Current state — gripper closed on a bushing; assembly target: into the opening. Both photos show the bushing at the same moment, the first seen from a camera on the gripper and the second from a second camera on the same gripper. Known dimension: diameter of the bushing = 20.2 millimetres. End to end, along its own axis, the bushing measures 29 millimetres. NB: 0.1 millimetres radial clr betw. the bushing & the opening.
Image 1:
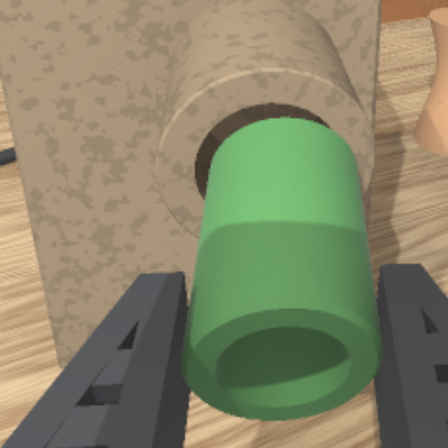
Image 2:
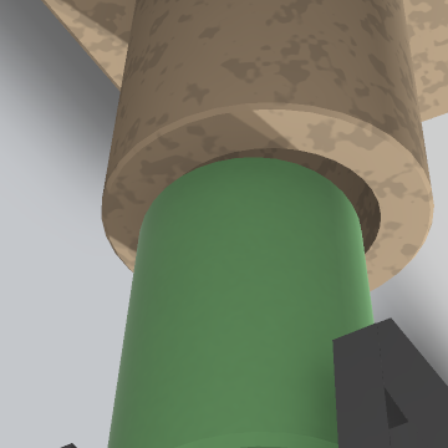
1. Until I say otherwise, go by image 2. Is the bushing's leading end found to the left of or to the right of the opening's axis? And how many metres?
0.002 m left

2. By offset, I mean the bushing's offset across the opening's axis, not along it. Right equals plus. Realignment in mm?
2 mm

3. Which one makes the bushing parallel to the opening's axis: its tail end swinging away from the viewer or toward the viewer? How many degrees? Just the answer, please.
10° away

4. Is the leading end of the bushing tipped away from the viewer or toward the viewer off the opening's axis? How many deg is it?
10° away

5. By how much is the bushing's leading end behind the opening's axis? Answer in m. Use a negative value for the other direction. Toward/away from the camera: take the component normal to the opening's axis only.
0.001

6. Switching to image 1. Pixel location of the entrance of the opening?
(270, 168)

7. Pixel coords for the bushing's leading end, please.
(284, 176)

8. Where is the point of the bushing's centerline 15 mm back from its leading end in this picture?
(284, 261)

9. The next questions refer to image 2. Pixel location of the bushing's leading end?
(252, 245)

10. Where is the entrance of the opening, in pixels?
(270, 224)

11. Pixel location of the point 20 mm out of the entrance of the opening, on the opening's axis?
(269, 425)

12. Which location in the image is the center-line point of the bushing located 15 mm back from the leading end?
(251, 374)

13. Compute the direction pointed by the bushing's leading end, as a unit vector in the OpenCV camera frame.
[-0.12, -0.55, 0.83]

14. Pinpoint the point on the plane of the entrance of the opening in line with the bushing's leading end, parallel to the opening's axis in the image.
(252, 228)

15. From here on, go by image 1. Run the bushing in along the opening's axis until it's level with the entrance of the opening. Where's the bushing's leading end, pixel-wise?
(283, 168)

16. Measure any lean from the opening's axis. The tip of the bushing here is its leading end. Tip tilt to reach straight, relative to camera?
8° away from the camera.

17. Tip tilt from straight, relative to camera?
8° toward the camera.

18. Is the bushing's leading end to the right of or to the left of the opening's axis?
Right

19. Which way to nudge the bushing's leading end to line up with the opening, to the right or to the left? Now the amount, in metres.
0.002 m left
